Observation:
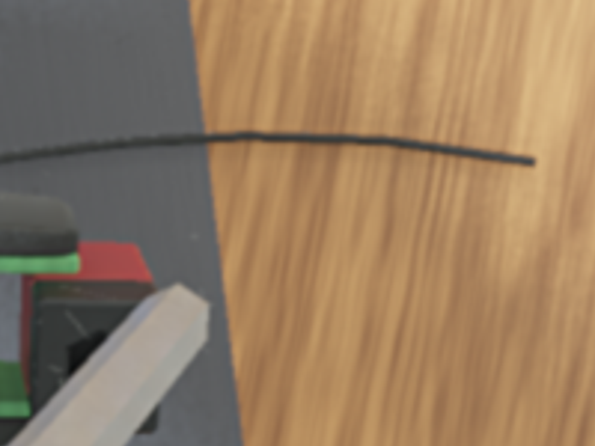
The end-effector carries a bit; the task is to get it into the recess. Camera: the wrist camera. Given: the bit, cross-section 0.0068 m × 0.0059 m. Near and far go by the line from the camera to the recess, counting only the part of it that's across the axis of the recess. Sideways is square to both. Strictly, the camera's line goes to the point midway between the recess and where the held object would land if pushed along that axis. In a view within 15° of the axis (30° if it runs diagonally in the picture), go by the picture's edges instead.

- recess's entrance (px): (98, 368)
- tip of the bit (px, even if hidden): (177, 317)
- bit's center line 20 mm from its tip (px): (125, 378)
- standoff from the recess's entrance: 21 mm
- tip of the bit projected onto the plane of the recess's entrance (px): (151, 264)

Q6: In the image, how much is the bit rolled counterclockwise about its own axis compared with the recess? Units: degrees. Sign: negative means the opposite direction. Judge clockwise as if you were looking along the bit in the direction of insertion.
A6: 1

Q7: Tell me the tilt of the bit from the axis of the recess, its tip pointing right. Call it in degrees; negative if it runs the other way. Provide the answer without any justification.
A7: 18

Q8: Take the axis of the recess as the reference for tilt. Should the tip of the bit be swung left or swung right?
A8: It should be swung left.

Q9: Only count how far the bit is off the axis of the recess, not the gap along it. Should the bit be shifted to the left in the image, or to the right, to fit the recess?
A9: It should be shifted to the left.

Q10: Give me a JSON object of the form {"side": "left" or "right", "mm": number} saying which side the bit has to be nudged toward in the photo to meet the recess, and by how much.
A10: {"side": "left", "mm": 9}

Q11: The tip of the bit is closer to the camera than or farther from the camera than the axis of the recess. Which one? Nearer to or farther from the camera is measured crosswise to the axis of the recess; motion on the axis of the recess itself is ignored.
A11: closer

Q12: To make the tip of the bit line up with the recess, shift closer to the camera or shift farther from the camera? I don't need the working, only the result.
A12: farther
